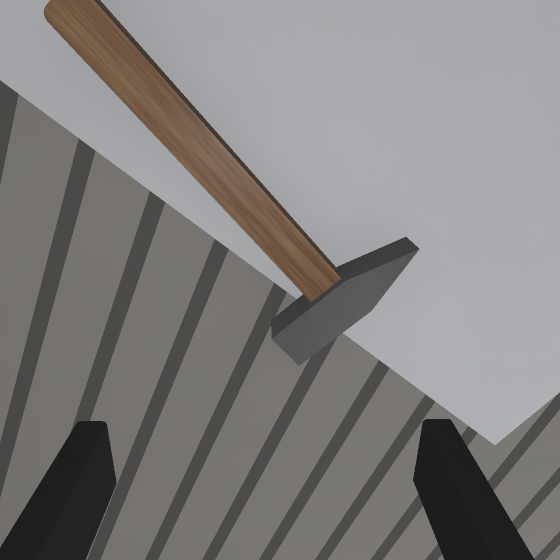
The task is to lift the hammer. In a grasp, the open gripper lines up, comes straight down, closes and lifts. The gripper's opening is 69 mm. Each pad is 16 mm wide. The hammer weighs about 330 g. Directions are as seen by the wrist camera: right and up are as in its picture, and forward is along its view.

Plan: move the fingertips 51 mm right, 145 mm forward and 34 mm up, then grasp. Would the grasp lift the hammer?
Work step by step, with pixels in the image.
Open fingertips: [303, 289] and [424, 289]
Their height above the table: 6 mm
Way in: a finger hits the hammer at [303, 316].
Answer: No.
